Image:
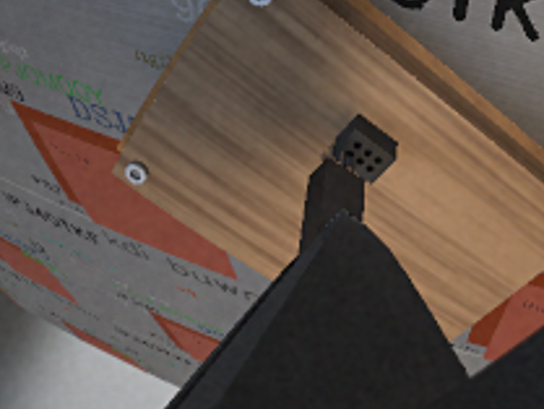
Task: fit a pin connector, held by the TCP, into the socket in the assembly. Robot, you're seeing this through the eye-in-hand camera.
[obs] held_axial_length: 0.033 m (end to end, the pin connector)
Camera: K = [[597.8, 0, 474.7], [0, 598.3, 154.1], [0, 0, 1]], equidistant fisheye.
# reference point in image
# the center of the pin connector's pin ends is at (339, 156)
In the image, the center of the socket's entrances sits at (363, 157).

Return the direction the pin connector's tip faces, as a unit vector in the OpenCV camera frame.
[-0.10, -0.65, 0.75]
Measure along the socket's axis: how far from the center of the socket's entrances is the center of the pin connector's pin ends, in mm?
2 mm
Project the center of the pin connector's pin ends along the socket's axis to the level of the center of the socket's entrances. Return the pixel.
(340, 151)
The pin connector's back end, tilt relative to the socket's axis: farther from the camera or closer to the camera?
farther
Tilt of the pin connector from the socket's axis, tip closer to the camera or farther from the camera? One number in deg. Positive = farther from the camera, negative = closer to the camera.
-9
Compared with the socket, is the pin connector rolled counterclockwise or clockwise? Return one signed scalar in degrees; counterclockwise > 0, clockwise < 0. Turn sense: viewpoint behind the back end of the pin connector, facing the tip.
0
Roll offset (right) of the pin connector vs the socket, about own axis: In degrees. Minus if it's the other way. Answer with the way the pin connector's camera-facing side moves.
0
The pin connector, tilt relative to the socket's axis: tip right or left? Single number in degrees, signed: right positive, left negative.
-4
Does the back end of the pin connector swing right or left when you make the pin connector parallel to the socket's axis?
left
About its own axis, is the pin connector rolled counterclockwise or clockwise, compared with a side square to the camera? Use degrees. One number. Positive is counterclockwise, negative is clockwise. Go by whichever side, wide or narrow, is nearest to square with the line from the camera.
-32
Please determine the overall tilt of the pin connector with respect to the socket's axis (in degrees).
10°
